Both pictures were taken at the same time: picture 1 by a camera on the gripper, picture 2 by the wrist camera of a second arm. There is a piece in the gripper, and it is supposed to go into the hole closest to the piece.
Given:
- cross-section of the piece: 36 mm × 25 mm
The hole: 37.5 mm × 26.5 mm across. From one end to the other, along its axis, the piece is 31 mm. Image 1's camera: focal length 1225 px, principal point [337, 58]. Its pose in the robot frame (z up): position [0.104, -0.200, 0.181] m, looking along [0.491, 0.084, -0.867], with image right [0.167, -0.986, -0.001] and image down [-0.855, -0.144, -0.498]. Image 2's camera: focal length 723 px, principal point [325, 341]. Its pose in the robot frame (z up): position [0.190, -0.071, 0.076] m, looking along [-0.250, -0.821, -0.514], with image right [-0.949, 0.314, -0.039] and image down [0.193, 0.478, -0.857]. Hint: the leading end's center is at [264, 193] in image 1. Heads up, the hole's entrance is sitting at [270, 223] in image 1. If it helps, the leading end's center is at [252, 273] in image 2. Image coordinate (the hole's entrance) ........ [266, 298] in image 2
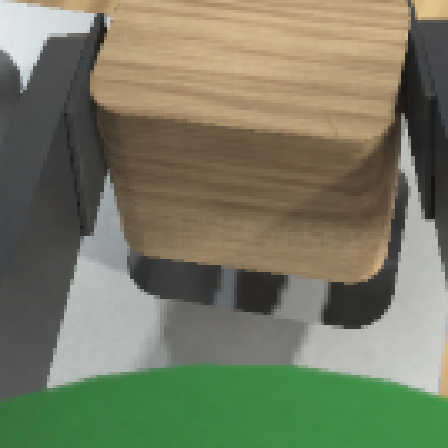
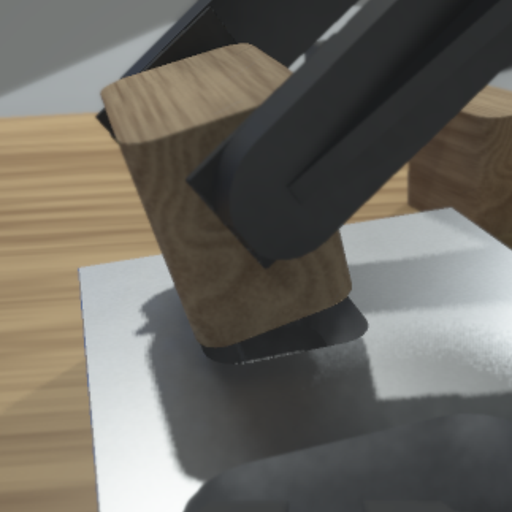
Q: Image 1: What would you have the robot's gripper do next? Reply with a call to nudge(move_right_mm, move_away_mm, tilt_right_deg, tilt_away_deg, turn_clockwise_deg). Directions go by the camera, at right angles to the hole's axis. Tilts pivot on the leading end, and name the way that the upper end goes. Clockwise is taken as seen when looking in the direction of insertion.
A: nudge(0.3, -2.3, -2, -11, 1)
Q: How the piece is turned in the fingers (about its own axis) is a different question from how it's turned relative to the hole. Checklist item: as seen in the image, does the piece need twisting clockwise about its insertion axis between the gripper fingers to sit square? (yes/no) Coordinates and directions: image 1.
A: No
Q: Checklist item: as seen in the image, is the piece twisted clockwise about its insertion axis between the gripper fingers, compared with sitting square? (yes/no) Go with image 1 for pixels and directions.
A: Yes
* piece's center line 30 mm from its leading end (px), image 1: [254, 51]
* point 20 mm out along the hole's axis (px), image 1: [262, 164]
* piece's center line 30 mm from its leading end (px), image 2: [195, 94]
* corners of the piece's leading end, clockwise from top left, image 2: [164, 255], [291, 210], [362, 295], [202, 356]
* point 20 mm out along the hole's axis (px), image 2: [256, 185]
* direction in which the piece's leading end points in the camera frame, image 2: [0.21, 0.79, 0.58]
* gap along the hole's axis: 5.6 mm
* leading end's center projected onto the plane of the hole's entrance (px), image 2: [255, 303]
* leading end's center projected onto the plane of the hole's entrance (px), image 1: [266, 209]
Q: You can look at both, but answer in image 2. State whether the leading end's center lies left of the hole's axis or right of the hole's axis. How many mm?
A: left, 1.9 mm
